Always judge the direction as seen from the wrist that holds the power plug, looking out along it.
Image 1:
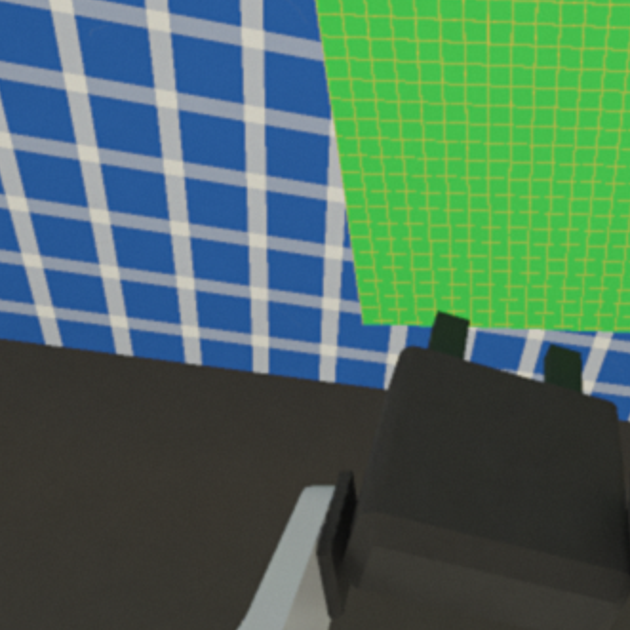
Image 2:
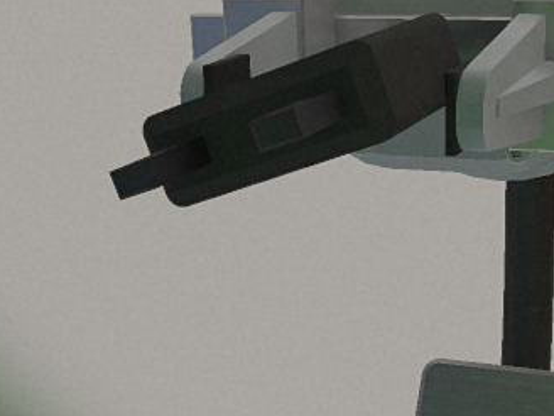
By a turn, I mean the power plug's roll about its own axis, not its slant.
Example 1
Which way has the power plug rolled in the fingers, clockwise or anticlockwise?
clockwise
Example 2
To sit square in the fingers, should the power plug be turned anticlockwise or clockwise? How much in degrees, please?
19° anticlockwise
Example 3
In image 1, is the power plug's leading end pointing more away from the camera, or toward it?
away
